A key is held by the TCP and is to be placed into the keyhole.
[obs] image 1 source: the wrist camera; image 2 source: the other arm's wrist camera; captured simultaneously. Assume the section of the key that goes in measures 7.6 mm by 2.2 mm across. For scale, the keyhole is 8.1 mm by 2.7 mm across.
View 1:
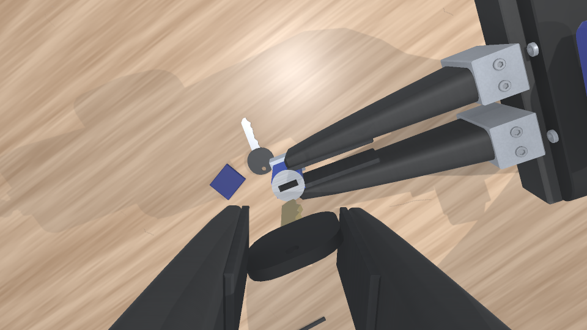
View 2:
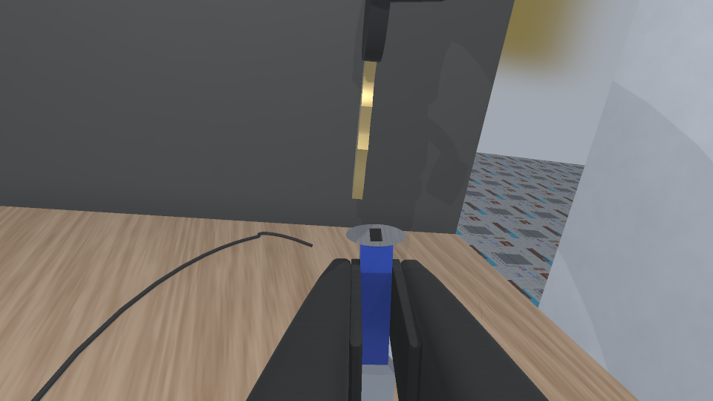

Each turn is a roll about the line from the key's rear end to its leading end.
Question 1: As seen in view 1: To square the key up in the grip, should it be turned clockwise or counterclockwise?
Clockwise
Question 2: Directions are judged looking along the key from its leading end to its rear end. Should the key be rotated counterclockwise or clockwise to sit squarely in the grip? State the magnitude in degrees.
Counterclockwise, 25 degrees
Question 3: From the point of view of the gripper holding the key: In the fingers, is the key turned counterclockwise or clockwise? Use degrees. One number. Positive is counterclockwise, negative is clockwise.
25
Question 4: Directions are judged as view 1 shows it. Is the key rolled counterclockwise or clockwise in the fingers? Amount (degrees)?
Counterclockwise, 25 degrees
